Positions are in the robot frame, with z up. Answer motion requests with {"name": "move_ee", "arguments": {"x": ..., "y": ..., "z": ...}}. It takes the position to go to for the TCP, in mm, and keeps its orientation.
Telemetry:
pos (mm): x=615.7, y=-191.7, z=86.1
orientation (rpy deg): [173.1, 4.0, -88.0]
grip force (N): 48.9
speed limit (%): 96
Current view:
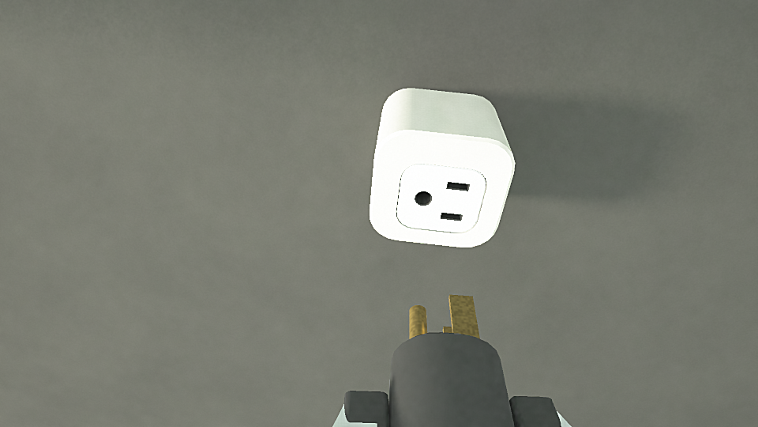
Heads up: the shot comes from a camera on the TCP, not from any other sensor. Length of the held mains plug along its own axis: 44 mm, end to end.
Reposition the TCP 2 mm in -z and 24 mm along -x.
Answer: {"name": "move_ee", "arguments": {"x": 591.7, "y": -191.7, "z": 84.1}}
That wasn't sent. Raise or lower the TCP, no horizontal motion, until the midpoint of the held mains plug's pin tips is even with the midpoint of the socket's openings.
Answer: {"name": "move_ee", "arguments": {"x": 615.7, "y": -191.7, "z": 42.2}}
